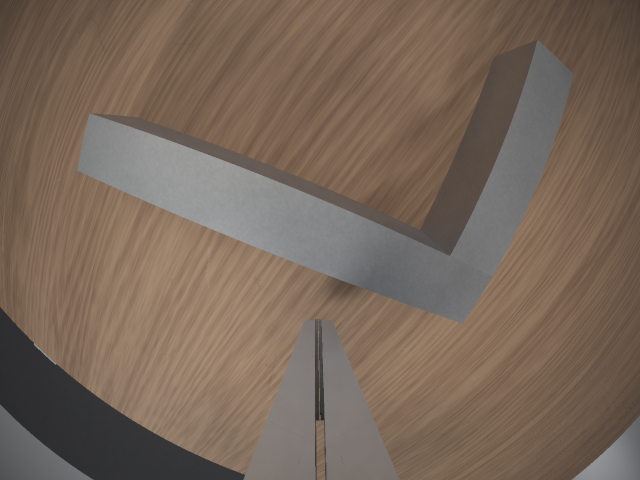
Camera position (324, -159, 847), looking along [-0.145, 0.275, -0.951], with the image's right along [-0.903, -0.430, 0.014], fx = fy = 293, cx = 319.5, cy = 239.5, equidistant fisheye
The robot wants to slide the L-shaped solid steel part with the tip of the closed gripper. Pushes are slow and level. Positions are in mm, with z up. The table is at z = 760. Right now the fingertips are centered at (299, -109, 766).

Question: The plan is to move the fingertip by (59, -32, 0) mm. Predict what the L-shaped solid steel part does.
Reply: It slides, and turns clockwise by about 10° (seen from above).
